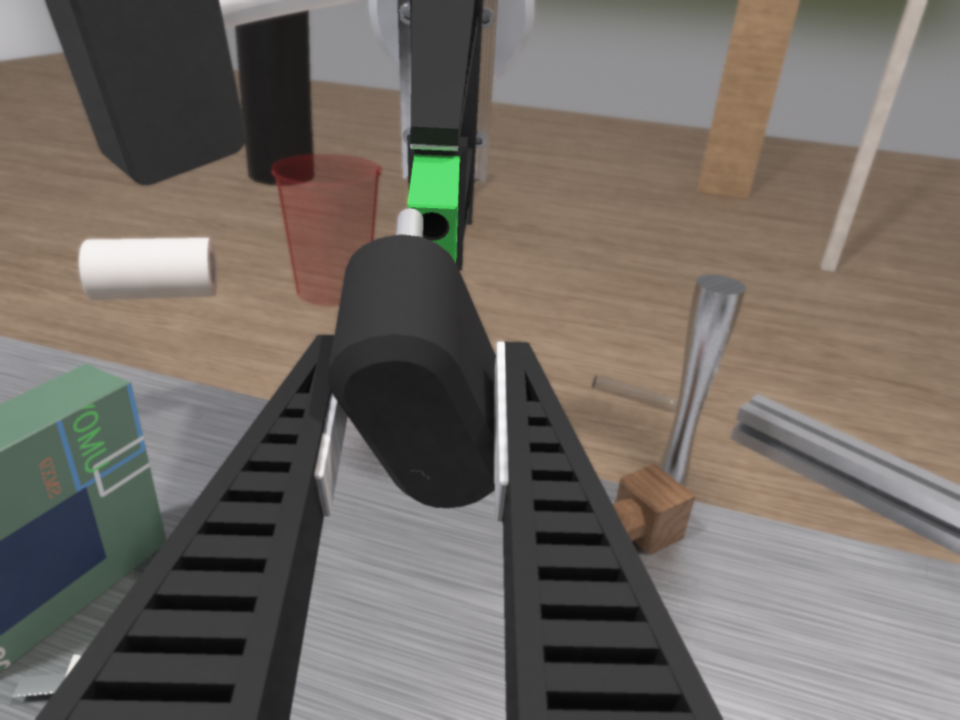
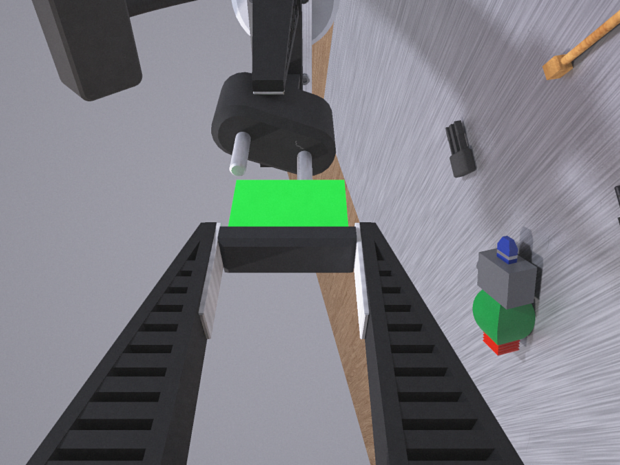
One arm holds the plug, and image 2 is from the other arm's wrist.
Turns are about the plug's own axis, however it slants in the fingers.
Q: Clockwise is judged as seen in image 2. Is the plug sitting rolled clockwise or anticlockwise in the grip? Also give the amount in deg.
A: clockwise, 20°
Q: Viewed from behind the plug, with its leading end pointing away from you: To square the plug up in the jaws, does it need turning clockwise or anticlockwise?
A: clockwise
